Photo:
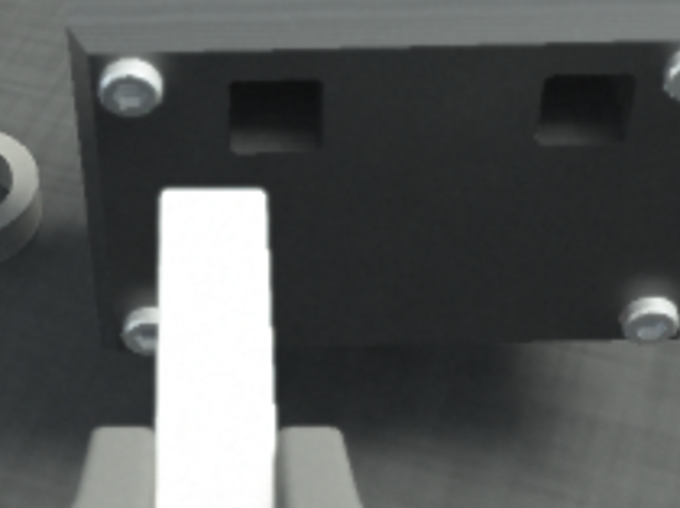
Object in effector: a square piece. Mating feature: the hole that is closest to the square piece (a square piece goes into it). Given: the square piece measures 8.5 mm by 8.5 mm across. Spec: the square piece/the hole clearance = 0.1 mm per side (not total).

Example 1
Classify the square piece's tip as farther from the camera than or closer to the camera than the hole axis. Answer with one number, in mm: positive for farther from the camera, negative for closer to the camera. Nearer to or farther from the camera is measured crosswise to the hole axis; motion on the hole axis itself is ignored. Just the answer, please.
-1.9
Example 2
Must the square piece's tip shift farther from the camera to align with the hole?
Yes
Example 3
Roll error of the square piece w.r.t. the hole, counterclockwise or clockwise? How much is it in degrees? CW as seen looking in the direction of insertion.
2° clockwise
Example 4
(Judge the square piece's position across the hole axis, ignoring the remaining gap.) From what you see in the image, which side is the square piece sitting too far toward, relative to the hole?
The left
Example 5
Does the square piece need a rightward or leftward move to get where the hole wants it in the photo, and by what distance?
Rightward, 5.7 mm
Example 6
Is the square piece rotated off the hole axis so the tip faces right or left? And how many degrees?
1° left
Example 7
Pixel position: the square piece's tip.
x=212, y=227
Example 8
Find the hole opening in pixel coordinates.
x=276, y=116
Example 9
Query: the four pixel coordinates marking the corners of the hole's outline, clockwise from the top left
x=226, y=81, x=324, y=79, x=323, y=151, x=229, y=153
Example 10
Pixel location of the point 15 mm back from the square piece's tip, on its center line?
x=213, y=363
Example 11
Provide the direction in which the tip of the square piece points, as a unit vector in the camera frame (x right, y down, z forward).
[-0.01, -0.65, 0.76]
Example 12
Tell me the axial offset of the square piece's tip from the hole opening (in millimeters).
16.1
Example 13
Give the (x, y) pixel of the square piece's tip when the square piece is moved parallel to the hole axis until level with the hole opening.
x=212, y=102
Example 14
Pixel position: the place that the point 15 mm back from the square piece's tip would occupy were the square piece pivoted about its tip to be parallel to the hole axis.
x=212, y=363
